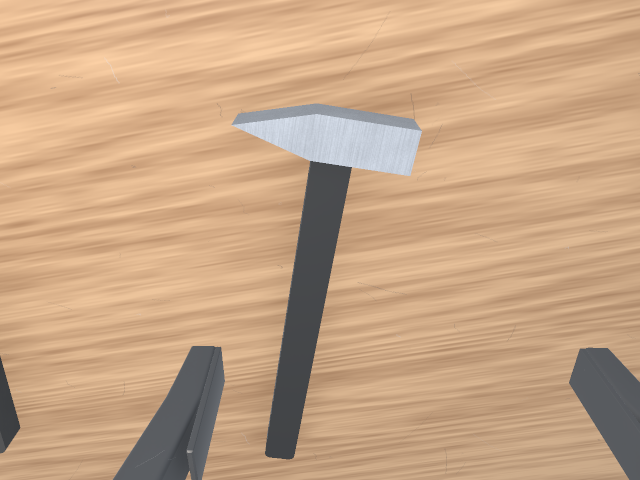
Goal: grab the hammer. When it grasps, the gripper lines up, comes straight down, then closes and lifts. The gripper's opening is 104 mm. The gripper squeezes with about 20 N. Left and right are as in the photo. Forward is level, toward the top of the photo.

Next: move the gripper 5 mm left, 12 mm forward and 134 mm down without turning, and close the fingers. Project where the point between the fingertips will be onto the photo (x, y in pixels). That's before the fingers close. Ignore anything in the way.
(355, 170)

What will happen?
It's held firmly, and lifts cleanly.

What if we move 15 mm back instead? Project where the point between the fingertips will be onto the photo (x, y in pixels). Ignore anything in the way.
(395, 401)

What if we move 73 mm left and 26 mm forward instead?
(135, 291)

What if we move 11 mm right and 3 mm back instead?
(434, 372)

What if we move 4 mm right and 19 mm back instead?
(406, 409)

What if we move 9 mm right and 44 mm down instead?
(406, 283)

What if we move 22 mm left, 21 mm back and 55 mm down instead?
(322, 312)

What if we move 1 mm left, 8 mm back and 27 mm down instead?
(383, 330)
